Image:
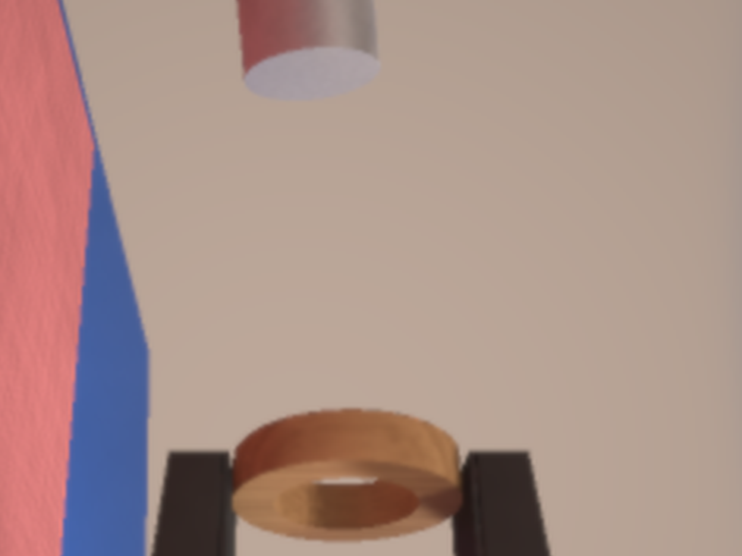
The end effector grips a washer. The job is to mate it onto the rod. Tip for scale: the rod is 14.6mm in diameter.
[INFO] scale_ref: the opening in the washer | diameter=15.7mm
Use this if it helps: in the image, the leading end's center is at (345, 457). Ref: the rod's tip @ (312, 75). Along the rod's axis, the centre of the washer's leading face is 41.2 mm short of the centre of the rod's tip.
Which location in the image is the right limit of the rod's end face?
(379, 68)
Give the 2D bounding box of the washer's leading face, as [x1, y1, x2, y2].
[233, 408, 459, 497]
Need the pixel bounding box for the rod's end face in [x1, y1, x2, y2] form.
[244, 47, 379, 100]
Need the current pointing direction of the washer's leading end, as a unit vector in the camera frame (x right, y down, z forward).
[0.00, -0.92, 0.39]
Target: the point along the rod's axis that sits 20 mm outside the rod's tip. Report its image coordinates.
(329, 262)
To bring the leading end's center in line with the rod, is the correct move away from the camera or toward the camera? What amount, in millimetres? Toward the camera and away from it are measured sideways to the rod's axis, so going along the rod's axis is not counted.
1 mm toward
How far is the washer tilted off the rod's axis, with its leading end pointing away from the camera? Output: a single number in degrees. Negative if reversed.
25
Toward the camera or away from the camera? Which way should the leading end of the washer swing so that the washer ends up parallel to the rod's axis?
toward
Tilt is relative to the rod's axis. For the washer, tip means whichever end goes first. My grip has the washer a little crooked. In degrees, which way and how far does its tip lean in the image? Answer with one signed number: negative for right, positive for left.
-4°
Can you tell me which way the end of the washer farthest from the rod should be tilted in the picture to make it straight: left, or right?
Right
